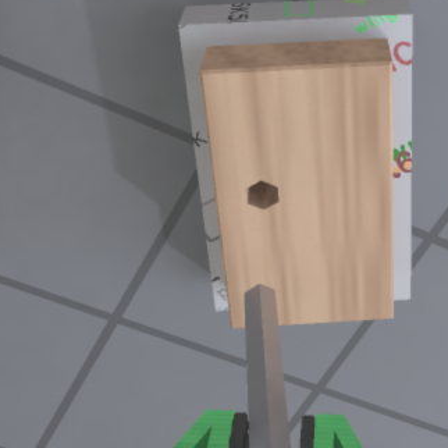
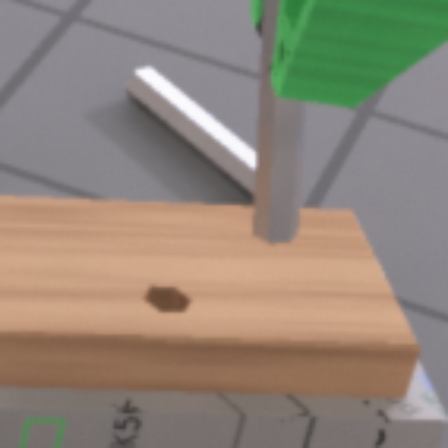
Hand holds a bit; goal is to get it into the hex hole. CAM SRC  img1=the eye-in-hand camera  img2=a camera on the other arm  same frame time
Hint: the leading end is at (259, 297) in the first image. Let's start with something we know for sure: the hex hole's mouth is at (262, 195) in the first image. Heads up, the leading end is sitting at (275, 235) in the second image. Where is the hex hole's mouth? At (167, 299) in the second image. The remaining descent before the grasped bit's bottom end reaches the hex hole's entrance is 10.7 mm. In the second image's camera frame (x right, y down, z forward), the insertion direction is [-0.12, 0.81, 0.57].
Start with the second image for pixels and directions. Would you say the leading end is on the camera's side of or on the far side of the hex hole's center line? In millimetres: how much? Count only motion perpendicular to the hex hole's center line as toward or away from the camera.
3.7 mm to the far side
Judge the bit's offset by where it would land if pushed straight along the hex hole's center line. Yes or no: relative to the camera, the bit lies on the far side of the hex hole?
Yes
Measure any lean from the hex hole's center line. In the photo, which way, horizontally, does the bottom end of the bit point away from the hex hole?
Right
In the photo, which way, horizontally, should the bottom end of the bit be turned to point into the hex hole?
Left
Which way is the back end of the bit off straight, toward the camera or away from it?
Away from the camera, by 4°.
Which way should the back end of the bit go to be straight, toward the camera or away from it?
Toward the camera, by 4°.
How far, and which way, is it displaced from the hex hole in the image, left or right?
11.0 mm right
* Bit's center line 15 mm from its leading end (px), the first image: (264, 371)
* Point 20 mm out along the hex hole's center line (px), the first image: (252, 291)
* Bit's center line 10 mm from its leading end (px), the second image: (279, 162)
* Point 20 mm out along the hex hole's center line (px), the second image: (199, 165)
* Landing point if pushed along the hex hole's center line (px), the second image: (256, 304)
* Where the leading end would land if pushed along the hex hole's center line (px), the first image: (264, 247)
